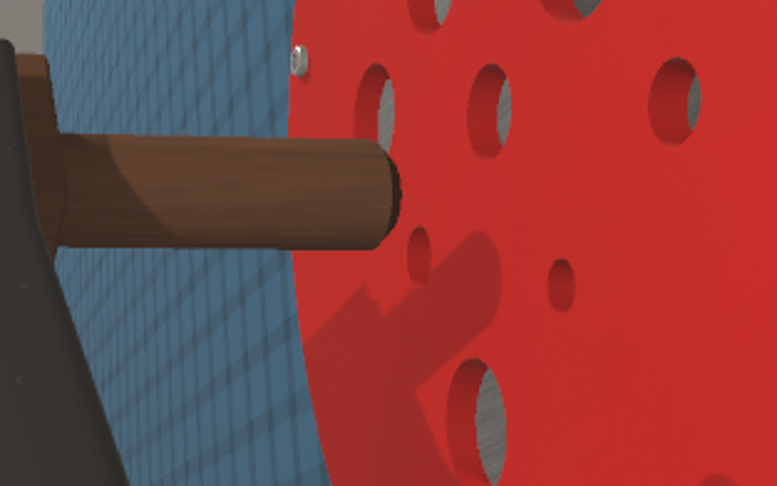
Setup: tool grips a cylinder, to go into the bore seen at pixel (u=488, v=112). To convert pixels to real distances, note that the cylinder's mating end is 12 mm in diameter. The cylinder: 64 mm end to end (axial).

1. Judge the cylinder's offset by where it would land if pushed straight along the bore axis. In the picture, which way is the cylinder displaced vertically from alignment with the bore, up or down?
Down
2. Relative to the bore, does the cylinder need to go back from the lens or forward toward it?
Back from the lens, 21 mm.
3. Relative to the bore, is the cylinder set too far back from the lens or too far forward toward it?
Too far forward toward the lens, 21 mm.
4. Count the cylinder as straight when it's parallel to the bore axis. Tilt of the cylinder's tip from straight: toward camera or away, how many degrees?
Away, 2.2°
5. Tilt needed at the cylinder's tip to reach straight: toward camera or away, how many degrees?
Toward, 2.2°
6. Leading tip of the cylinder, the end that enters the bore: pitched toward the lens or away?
Away
